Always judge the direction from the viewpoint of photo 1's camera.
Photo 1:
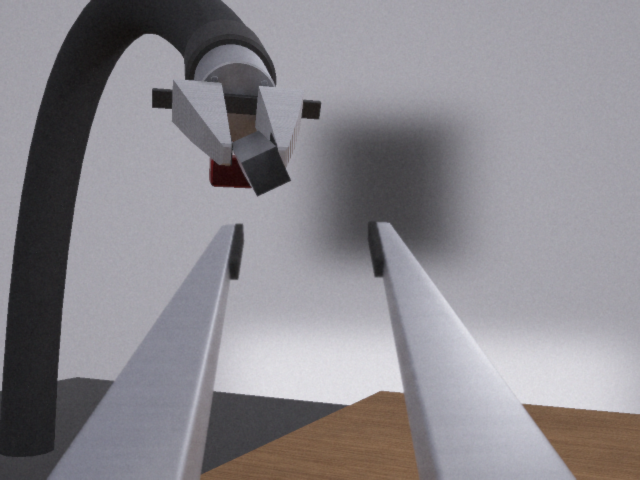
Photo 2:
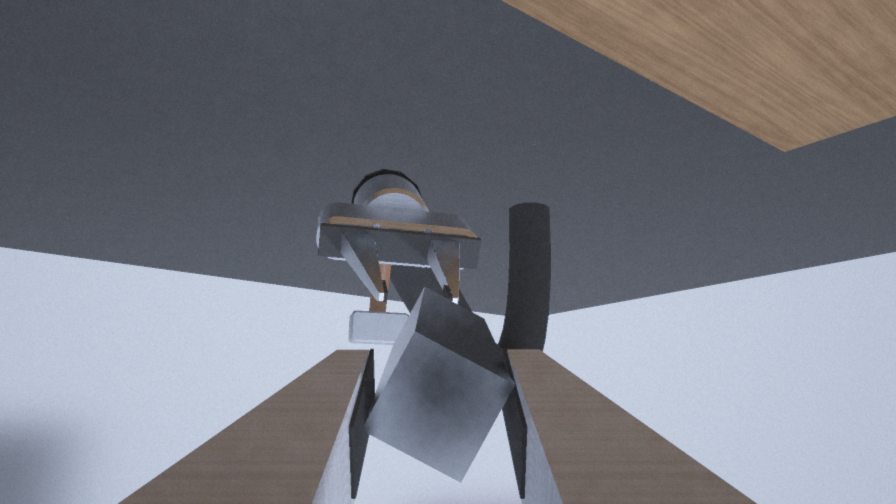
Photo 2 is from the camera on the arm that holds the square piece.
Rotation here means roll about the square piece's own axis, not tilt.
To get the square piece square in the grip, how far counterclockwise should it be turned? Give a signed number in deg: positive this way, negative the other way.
-28
